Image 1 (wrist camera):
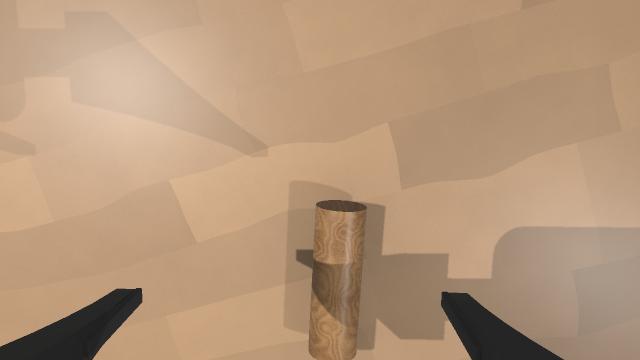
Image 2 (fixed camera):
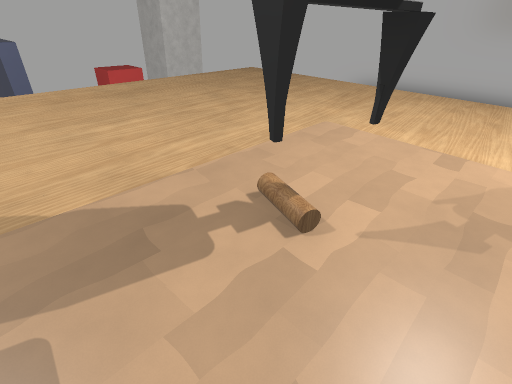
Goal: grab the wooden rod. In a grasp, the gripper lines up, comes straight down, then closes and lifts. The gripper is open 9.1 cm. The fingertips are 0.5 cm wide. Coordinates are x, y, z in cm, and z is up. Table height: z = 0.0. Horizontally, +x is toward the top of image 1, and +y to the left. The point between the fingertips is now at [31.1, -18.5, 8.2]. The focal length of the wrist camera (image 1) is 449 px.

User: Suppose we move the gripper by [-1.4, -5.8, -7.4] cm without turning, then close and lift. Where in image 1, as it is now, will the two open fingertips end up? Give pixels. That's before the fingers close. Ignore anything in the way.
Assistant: [330, 257] and [523, 259]

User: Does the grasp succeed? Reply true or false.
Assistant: false

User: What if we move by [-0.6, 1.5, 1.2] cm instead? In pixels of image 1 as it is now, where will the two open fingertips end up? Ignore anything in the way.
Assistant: [75, 332] and [397, 336]

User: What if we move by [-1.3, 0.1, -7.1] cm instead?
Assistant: [202, 256] and [398, 258]

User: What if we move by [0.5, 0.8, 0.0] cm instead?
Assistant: [115, 277] and [415, 281]
